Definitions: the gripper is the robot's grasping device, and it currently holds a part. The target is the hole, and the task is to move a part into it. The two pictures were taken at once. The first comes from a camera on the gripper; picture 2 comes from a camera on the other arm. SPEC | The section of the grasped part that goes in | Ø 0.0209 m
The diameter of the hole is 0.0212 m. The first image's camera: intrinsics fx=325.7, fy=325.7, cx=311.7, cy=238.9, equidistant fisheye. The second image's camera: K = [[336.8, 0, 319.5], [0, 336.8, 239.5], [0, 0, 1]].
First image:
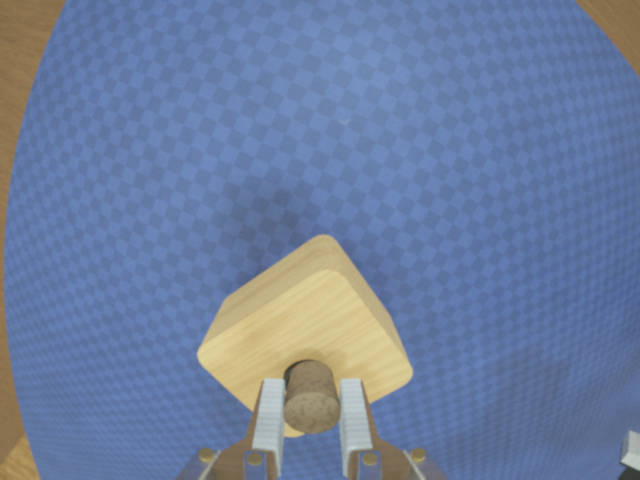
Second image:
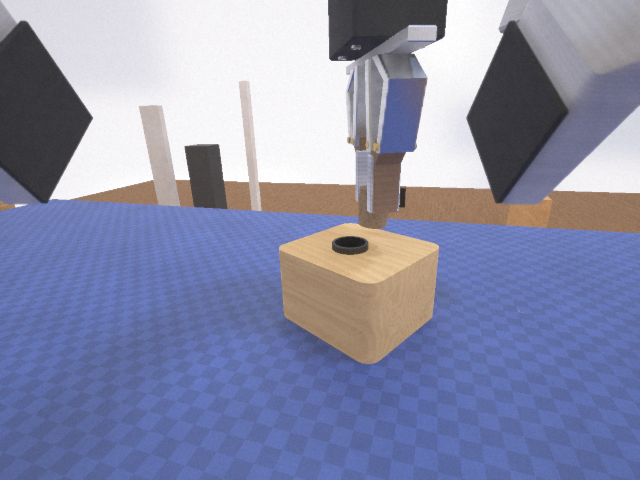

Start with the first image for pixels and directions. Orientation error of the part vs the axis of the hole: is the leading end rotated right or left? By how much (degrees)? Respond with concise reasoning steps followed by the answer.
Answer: Leading end at (311, 377)
20 mm back along its center line: (312, 406)
If it were straight, that would be at (311, 409)
The difference has a component of 0.9 px right
At about 2.56 px/mm, that's 0.9 / 2.56 = 0.4 mm
Its back end leans asin(0.4 / 20) = 1° that way, so its leading end points left
Answer: 1° left
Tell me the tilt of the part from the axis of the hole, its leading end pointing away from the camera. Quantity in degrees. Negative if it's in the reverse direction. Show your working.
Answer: If it were straight, the part would be seen about 41° from end-on
It's seen about 36° from end-on
Its back end leans 41 - 36 = 5° towards the camera, so its leading end points away from the camera
Answer: 5
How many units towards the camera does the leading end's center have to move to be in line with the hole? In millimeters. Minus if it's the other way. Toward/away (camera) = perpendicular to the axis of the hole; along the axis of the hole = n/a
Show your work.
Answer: The first image: leading end at (311, 377), hole at (308, 384)
The second image: leading end at (372, 224), hole at (350, 241)
Let g be the gap along the axis, d the offset away from the first image's camera, and s the offset to the right in the first image
s ≈ 1.4 mm
In the first image it looks -3.0 mm out along the axis: 0.67 g + 0.74 d = -3.0
In the second image it looks 11.7 mm out along the axis: 0.94 g - 0.08 d - 0.34 s = 11.7
Solving: g = 11.7 mm, d = -14.7 mm
Answer: -14.7
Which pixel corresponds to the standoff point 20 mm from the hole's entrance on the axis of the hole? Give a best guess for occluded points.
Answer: (307, 413)
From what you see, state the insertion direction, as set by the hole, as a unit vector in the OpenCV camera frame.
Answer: [0.00, -0.29, 0.96]
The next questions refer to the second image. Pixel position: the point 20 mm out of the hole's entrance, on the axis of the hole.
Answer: (350, 214)
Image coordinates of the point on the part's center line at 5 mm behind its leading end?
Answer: (372, 217)
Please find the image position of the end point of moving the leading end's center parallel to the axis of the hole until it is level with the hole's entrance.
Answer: (371, 241)
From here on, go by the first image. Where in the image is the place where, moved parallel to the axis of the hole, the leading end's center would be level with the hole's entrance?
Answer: (311, 361)
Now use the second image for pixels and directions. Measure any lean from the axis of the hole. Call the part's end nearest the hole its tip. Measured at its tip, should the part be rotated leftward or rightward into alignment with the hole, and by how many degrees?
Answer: Rightward, 6°
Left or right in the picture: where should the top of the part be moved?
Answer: Left
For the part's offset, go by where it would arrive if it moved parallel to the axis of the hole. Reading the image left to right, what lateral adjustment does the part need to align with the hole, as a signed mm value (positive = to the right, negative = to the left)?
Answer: -14.7 mm
